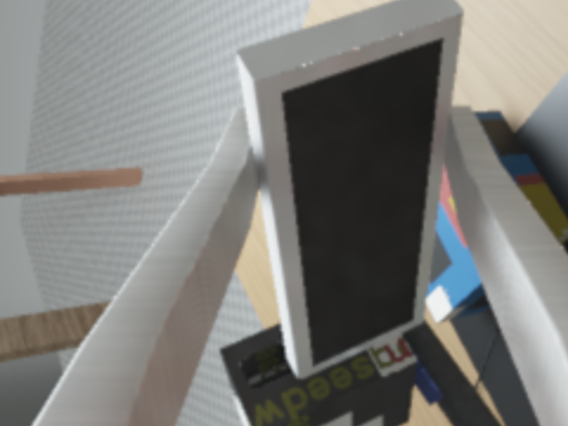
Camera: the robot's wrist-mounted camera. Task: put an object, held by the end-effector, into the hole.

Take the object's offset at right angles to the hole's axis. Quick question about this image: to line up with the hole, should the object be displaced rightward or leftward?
It should be displaced leftward.

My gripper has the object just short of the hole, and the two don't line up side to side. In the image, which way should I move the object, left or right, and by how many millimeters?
Left, 15.8 mm

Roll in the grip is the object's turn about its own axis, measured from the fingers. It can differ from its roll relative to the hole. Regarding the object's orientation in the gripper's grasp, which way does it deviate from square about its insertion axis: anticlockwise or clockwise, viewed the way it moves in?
Anticlockwise

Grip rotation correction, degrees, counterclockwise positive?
-26°

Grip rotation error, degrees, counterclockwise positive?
+26°
